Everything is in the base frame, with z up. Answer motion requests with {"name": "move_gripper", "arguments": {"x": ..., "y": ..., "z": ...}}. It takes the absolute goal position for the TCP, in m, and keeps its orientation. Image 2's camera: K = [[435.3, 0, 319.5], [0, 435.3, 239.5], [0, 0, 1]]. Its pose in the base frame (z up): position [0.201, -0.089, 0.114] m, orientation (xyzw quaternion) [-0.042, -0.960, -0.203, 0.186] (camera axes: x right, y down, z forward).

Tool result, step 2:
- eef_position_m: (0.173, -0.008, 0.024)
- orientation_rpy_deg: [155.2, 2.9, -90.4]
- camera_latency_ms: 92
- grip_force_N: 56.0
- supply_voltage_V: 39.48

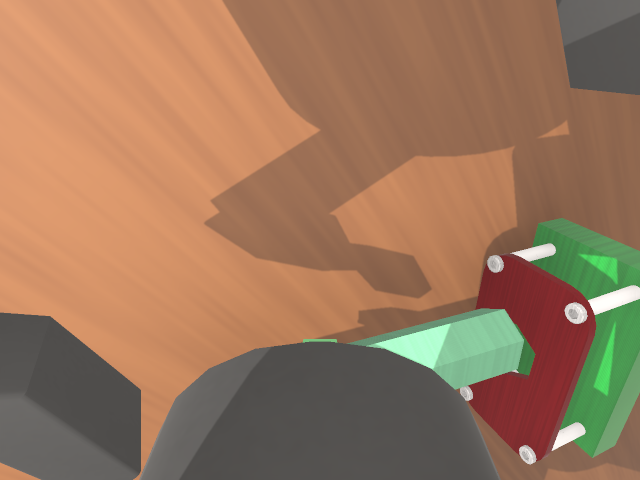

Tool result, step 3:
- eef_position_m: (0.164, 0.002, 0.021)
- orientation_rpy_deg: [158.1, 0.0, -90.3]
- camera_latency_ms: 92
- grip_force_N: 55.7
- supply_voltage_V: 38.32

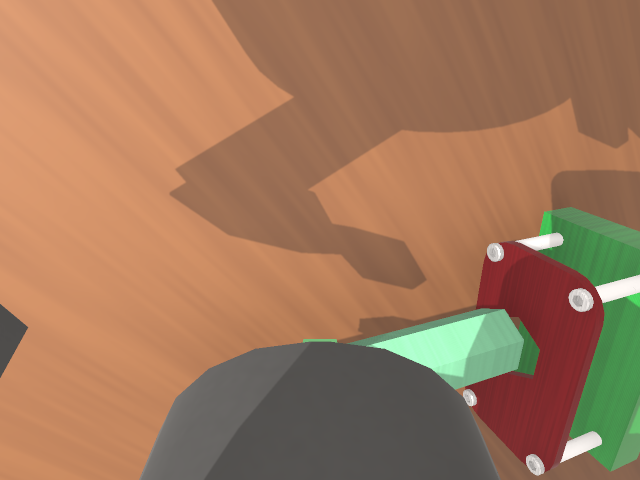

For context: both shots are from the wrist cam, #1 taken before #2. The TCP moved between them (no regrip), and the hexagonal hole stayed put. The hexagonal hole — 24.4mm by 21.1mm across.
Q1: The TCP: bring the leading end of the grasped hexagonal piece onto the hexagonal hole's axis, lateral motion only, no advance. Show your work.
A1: Now at (0.164, 0.002, 0.021)
Move by (0.000, 0.007, -0.001)
x: 0.164 + 0.000 = 0.164
y: 0.002 + 0.007 = 0.009
z: 0.021 - 0.001 = 0.020
So: {"name": "move_gripper", "arguments": {"x": 0.164, "y": 0.009, "z": 0.020}}

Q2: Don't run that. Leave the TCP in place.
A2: {"name": "move_gripper", "arguments": {"x": 0.164, "y": 0.002, "z": 0.021}}

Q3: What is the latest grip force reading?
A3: 55.7 N

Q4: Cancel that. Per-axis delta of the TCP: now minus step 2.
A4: (-0.009, 0.010, -0.003)
